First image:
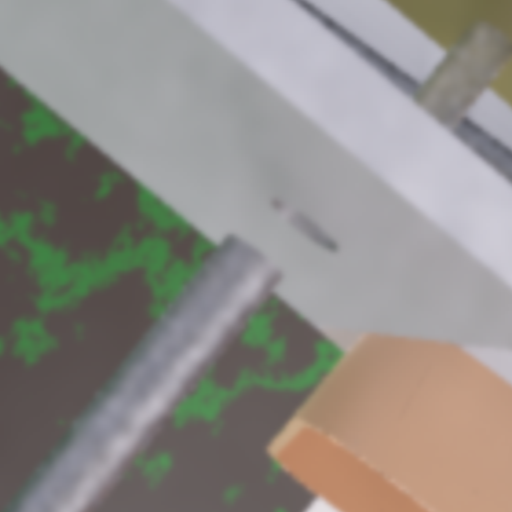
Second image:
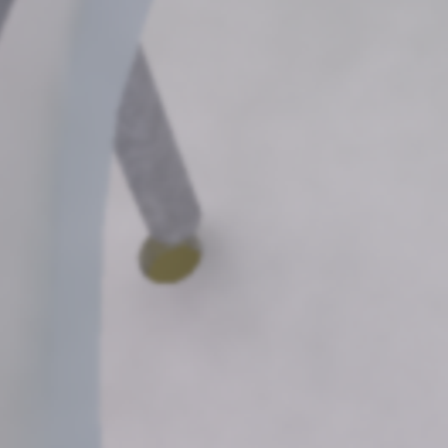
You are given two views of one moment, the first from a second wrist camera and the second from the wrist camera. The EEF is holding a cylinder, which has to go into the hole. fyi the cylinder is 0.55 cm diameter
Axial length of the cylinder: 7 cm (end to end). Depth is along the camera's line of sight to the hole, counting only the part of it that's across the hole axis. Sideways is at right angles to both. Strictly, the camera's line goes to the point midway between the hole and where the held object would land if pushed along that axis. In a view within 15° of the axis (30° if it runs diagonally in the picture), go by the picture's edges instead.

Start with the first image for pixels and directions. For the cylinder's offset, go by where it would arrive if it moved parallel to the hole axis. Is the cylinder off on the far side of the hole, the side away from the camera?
Yes

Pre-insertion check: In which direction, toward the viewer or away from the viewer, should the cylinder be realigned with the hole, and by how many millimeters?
Toward the viewer, 1.6 mm

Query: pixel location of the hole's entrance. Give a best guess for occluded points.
[304, 225]

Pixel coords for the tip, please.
[255, 255]

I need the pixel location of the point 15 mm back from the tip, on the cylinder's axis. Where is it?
[135, 403]

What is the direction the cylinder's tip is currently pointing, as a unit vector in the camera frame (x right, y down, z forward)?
[0.63, -0.78, -0.02]

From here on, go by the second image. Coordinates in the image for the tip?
[173, 218]

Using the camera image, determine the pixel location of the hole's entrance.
[170, 254]

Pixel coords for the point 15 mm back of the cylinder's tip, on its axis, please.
[143, 142]

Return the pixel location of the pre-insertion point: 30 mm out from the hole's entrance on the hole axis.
[106, 99]

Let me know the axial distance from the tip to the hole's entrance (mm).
3.9

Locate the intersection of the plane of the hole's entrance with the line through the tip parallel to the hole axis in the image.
[180, 235]

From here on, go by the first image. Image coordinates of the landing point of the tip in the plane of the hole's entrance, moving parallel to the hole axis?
[286, 217]

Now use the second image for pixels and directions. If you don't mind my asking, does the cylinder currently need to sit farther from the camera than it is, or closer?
closer

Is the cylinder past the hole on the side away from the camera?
Yes
